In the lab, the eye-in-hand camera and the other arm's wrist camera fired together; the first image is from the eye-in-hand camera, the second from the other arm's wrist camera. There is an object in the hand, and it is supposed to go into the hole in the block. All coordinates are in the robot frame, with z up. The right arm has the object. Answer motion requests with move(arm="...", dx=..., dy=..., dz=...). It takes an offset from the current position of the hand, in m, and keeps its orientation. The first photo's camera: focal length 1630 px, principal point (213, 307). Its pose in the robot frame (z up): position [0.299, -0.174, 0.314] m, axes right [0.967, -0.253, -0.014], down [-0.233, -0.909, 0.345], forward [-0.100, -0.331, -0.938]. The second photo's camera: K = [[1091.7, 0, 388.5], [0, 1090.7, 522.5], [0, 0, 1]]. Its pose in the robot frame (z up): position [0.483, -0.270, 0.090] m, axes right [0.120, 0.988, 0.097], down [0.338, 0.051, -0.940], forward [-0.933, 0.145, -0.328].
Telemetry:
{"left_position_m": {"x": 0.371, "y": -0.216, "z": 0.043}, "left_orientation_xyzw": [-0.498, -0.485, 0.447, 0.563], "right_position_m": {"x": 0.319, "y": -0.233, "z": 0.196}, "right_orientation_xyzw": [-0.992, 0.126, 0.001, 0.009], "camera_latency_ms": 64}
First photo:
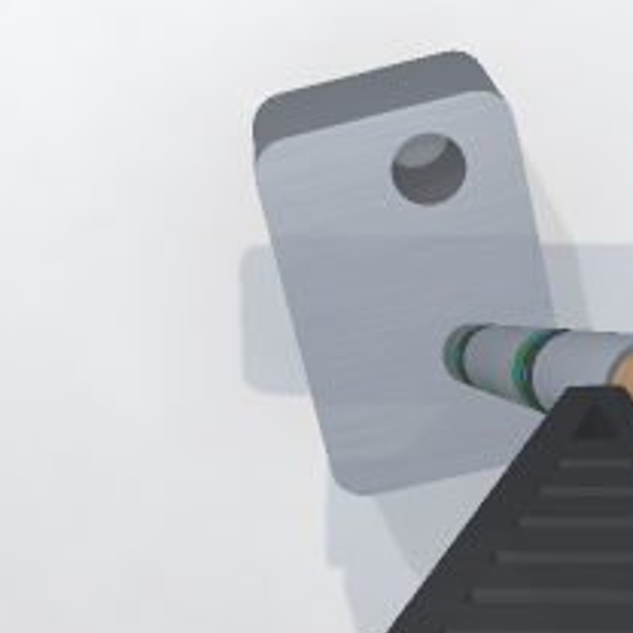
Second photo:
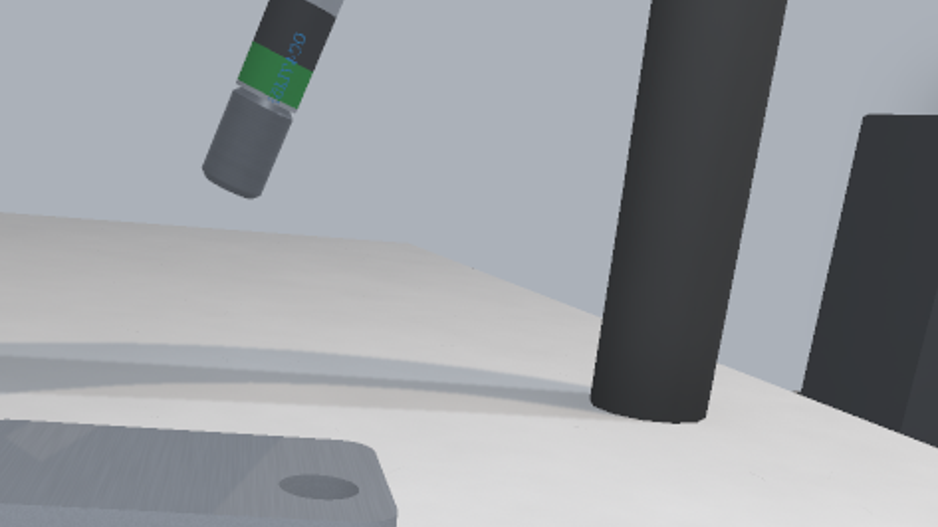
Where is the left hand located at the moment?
{"x": 0.371, "y": -0.216, "z": 0.043}

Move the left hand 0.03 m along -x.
move(arm="left", dx=-0.030, dy=0.000, dz=0.000)
